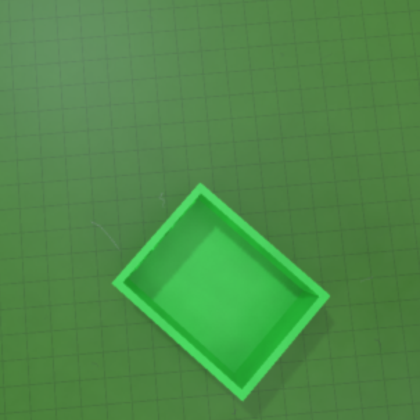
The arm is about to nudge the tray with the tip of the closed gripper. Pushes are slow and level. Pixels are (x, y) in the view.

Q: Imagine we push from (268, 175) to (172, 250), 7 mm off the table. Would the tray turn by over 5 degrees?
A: Yes.
